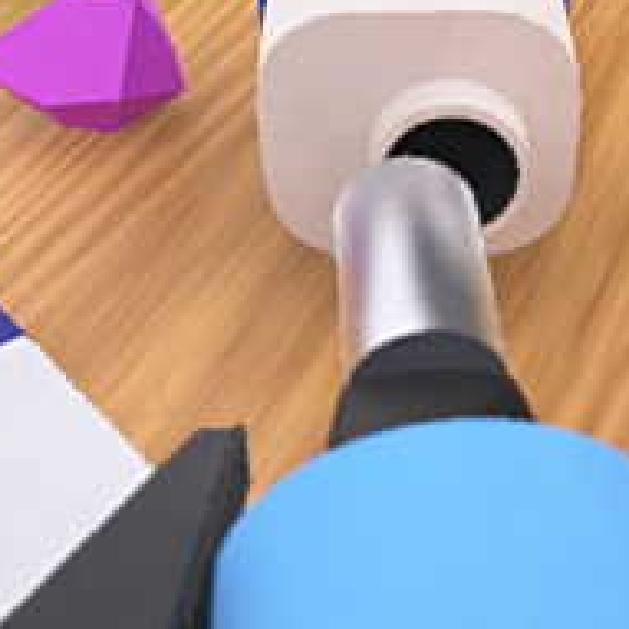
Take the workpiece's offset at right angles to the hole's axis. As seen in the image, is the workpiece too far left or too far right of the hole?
Too far left
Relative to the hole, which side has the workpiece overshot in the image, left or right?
Left
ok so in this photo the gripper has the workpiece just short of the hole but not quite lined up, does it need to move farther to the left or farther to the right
farther to the right
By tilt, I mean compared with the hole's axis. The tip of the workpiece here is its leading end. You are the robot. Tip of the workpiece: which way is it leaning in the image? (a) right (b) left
b
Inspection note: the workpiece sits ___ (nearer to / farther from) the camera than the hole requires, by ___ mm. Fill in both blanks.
Nearer to, 2.0 mm
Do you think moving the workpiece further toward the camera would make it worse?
Yes
